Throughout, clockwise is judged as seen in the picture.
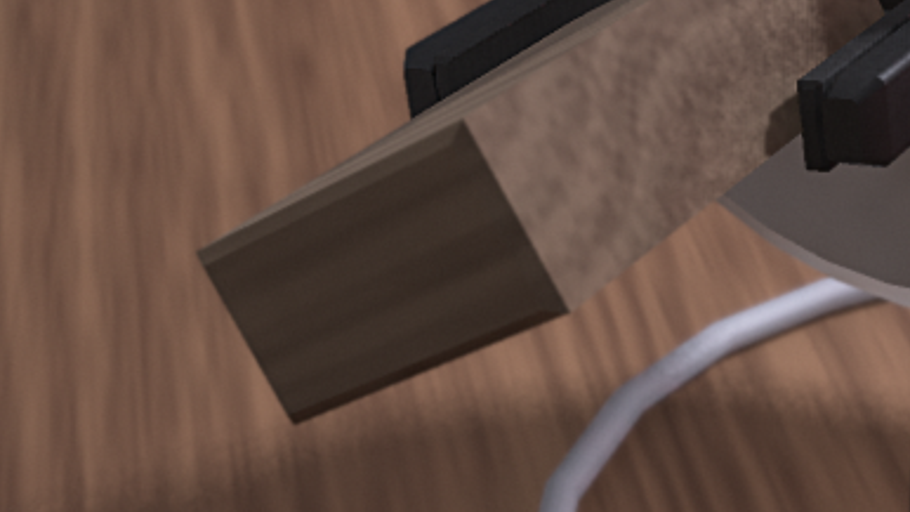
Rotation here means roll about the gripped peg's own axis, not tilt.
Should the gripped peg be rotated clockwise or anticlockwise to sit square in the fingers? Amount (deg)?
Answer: Clockwise, 25°
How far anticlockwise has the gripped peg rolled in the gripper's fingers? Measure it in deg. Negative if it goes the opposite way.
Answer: 25
